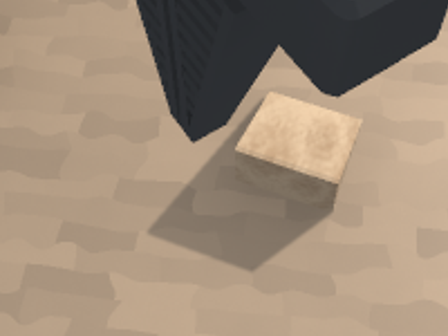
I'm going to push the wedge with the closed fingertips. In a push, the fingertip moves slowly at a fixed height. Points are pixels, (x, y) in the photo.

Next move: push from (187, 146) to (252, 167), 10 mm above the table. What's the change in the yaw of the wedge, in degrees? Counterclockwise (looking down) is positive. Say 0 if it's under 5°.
25
